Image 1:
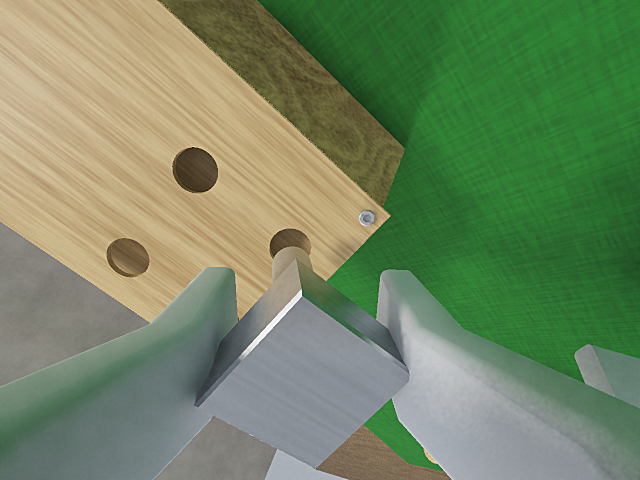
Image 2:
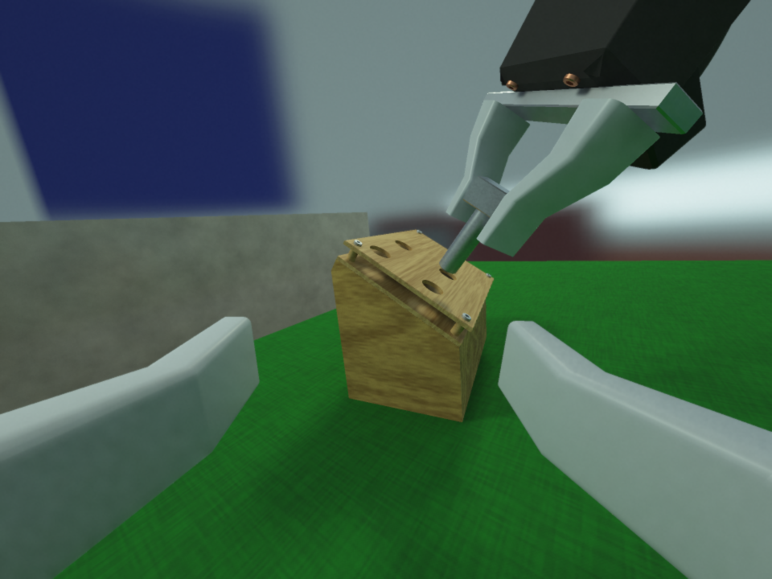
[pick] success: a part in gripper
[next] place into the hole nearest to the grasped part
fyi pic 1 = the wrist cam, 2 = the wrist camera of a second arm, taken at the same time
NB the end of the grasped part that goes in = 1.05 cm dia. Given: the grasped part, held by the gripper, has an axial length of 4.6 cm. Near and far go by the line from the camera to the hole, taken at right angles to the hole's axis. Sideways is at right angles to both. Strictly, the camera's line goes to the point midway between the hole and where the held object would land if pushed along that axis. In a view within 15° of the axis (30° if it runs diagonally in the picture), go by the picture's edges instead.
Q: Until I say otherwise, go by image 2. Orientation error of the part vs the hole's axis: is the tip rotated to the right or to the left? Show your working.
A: Tip at (446,268)
30 mm back along its center line: (481,220)
If it were straight, that would be at (479,218)
The difference has a component of 3.2 px to the right
At about 2.11 px/mm, that's 3.2 / 2.11 = 1.5 mm
Its back end leans asin(1.5 / 30) = 3° that way, so its tip points to the left
Final answer: left
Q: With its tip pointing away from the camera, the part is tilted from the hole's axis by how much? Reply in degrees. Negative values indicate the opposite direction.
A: +6
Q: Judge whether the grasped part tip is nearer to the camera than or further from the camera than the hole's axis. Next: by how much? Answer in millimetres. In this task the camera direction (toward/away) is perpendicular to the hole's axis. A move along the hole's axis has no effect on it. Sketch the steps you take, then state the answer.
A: Image 2: tip at (446,268), hole at (432,287)
Image 1: tip at (291,263), hole at (290,248)
Let g be the gap along the axis, d the offset away from image 2's camera, and s the offset to the right in image 2
s ≈ 1.0 mm
In image 2 it looks 11.9 mm out along the axis: 0.94 g + 0.34 d = 11.9
In image 1 it looks 1.0 mm across the axis (right is positive): -0.91 d + 0.42 s = 1.0
Solving: g = 12.9 mm, d = -0.6 mm
Final answer: 0.6 mm nearer
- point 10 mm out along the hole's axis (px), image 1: (288,260)
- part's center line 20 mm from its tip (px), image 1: (296,299)
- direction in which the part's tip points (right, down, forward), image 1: [-0.12, -0.31, 0.94]
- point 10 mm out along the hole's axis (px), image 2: (442,272)
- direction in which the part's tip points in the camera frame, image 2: [-0.44, 0.73, 0.52]
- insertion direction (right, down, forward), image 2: [-0.44, 0.79, 0.43]
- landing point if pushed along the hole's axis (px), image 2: (434,288)
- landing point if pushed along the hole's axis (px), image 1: (293,247)
